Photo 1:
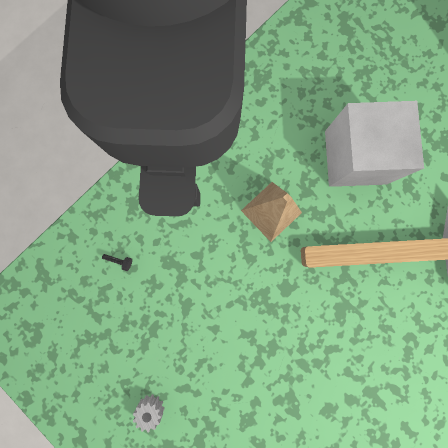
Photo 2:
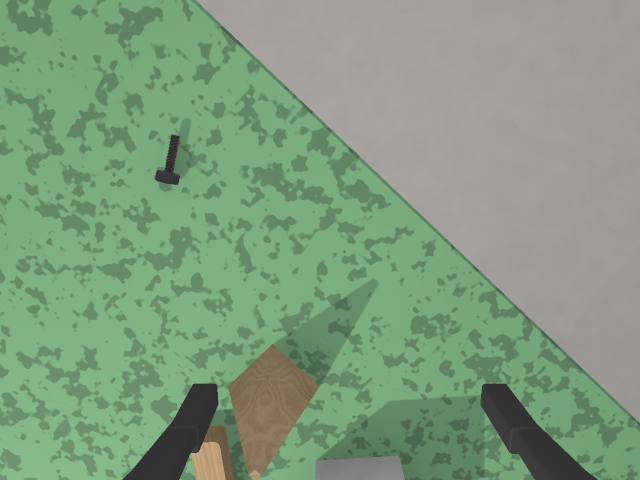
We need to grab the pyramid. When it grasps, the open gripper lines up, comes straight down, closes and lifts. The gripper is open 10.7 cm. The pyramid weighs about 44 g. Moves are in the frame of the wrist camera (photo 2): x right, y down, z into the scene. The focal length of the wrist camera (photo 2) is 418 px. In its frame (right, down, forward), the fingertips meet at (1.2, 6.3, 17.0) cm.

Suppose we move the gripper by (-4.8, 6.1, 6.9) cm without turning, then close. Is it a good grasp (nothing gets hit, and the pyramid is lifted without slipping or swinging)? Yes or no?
Yes

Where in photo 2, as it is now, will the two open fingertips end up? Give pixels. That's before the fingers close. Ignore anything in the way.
(164, 456) and (350, 456)

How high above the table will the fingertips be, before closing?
7.0 cm

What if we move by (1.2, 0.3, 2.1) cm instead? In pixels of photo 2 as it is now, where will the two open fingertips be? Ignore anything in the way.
(255, 382) and (489, 383)

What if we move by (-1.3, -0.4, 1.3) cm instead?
(195, 374) and (438, 374)

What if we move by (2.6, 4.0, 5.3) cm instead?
(291, 432) and (492, 433)

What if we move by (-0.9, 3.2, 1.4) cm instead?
(205, 454) and (447, 455)
